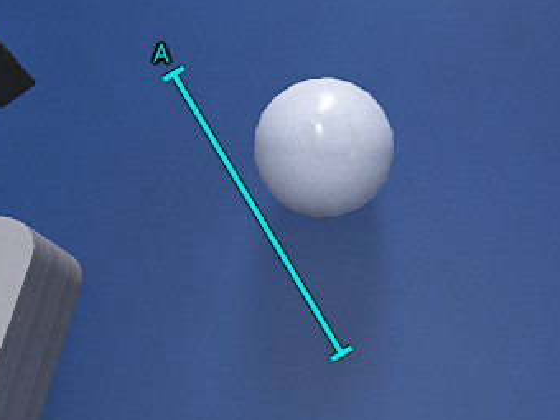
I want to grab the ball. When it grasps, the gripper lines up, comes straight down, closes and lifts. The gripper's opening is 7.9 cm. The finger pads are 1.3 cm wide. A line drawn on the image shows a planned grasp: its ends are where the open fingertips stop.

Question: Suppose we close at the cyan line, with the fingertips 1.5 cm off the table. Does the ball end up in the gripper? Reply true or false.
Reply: false
